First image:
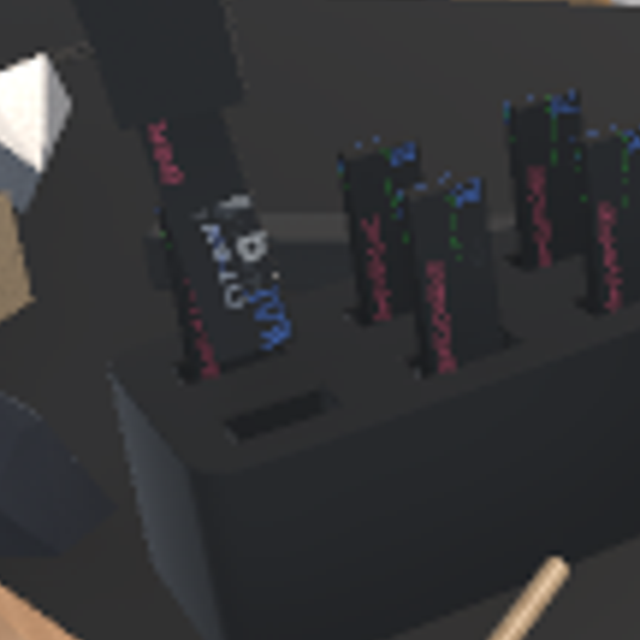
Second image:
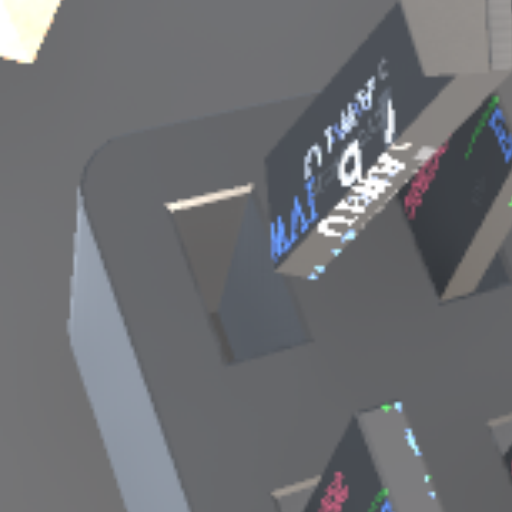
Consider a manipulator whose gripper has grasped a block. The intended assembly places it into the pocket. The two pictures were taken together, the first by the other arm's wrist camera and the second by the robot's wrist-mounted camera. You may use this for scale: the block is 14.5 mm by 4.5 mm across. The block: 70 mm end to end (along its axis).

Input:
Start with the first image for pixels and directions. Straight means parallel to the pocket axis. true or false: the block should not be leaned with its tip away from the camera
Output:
false

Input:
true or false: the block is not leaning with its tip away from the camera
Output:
true

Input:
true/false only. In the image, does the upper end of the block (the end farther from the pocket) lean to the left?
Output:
true

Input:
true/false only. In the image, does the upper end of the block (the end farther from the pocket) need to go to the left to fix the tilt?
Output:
false

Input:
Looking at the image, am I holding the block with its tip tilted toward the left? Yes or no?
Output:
No

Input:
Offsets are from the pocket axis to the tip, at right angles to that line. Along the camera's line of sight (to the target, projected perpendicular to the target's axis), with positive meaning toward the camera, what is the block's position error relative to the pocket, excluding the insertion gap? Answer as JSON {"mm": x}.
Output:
{"mm": -4}

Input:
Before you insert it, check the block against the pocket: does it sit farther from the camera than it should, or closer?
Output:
Farther

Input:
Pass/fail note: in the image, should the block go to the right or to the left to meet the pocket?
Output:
To the right

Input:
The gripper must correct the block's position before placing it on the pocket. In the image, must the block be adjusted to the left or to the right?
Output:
To the right
